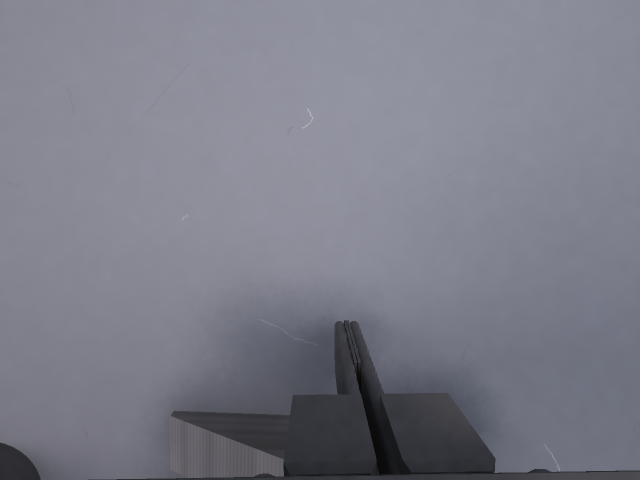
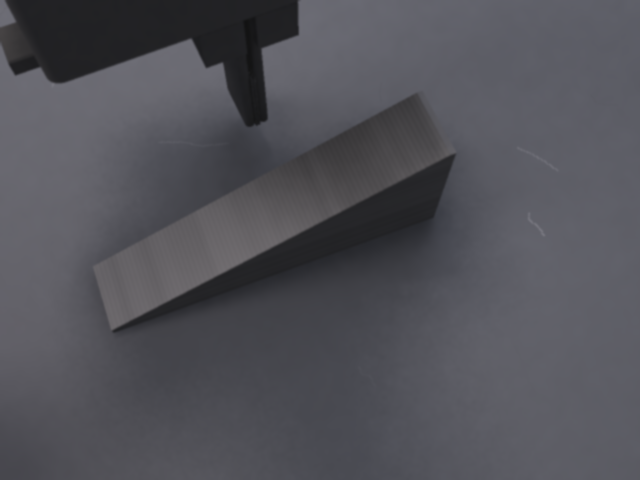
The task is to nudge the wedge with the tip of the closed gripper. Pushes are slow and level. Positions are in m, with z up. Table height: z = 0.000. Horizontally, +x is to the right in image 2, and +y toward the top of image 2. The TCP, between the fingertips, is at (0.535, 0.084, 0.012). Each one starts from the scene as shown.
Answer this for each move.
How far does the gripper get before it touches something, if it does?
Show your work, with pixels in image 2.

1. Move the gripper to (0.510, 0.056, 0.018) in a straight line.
Path of the gripper's tip: (247, 104) to (173, 162)
Height above the table: 0.012 m to 0.018 m
Nothing is in the way.
Answer: All the way

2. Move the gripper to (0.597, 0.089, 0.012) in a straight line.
Path of the gripper's tip: (247, 104) to (413, 94)
Height above the table: 0.012 m to 0.012 m
Nothing is in the way.
Answer: All the way

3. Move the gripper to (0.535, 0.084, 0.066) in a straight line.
Path of the gripper's tip: (247, 104) to (233, 1)
Height above the table: 0.012 m to 0.066 m
Nothing is in the way.
Answer: All the way
